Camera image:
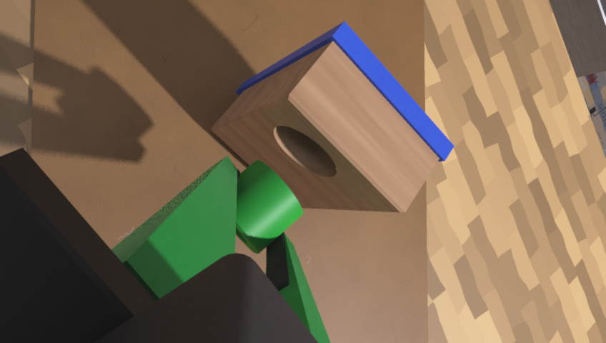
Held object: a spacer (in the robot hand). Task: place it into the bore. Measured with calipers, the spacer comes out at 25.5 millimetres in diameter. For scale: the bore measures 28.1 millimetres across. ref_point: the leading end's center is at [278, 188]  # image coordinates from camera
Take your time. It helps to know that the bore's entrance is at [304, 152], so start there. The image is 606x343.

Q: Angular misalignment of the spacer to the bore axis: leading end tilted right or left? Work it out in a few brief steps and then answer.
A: Leading end at [278, 188]
10 mm back along its center line: [257, 206]
If it were straight, that would be at [262, 209]
The difference has a component of 6.0 px left
At about 2.85 px/mm, that's 6.0 / 2.85 = 2.1 mm
Its back end leans asin(2.1 / 10) = 12° that way, so its leading end points right
Answer: right
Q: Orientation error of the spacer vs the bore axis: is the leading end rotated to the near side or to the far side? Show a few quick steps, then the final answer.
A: If it were straight, the spacer would be seen about 74° from end-on
It's seen about 78° from end-on
Its back end leans 78 - 74 = 4° to the far side, so its leading end points to the near side
Answer: near side
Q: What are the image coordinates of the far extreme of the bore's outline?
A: [296, 162]
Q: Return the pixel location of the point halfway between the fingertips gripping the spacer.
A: [253, 205]
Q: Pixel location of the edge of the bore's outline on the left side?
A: [274, 129]
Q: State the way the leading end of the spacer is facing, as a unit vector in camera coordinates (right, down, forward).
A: [0.73, -0.63, 0.26]
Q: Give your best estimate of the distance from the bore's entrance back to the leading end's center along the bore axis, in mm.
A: 16.8 mm
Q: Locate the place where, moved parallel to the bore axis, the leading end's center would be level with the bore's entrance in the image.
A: [305, 153]
